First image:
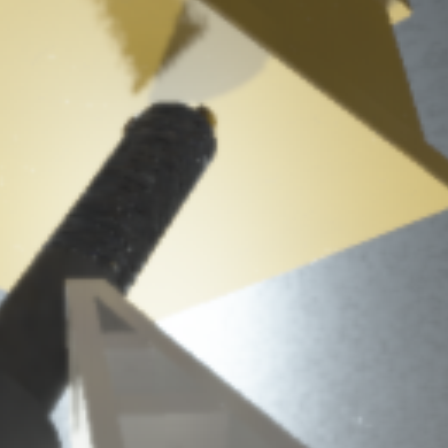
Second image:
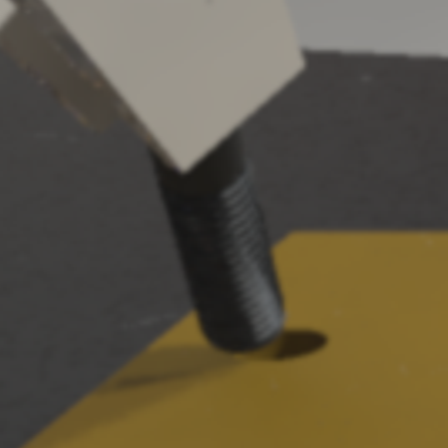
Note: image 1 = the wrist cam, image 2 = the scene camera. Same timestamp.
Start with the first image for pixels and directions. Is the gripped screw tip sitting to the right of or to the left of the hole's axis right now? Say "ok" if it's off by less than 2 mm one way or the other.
ok
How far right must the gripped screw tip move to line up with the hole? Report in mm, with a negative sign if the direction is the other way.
-1
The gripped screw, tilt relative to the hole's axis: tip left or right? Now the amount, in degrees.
Right, 26°
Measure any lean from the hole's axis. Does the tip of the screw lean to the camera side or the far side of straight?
It leans to the far side, by 24°.
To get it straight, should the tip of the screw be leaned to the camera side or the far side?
Lean it 24° to the camera side.
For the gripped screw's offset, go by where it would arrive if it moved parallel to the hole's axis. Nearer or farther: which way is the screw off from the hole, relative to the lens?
Nearer
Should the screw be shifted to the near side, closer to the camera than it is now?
No
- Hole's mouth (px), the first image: (169, 128)
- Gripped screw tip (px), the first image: (176, 135)
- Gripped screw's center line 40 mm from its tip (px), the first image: (16, 369)
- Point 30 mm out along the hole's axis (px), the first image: (203, 359)
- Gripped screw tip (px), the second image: (243, 320)
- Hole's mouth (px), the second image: (280, 345)
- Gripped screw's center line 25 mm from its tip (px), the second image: (204, 174)
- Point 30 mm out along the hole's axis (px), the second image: (247, 82)
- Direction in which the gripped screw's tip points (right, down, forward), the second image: [0.10, 0.53, 0.85]
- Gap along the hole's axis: 4 mm
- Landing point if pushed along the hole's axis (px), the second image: (247, 353)
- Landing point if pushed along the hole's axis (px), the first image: (172, 108)
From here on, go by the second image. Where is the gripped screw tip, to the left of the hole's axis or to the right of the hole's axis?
Left
